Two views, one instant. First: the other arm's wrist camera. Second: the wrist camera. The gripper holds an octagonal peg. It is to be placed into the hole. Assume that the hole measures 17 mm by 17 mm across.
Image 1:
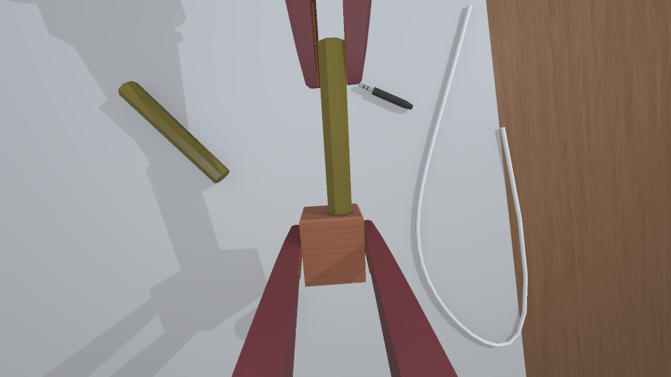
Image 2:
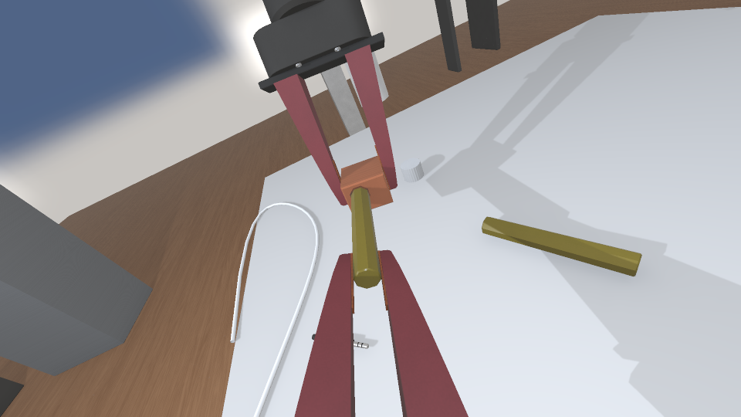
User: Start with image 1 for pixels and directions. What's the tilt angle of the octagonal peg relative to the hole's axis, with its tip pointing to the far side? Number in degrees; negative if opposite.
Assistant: 0.1
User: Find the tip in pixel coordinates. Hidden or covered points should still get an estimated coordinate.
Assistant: [339, 211]
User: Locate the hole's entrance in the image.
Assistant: [340, 212]
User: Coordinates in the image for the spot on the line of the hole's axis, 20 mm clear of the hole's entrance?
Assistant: [338, 182]
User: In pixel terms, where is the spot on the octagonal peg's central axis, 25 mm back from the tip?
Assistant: [337, 174]
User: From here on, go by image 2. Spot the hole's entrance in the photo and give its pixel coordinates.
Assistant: [360, 195]
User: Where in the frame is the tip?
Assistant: [360, 195]
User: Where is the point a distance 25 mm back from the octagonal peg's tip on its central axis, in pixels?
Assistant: [361, 210]
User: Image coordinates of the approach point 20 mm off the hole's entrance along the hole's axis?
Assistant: [361, 206]
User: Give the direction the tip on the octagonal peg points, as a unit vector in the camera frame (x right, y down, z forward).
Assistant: [-0.07, -0.52, 0.85]
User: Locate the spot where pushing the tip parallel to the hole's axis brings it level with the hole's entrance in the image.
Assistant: [360, 195]
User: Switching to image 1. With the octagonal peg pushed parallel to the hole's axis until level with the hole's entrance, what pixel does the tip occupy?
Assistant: [339, 211]
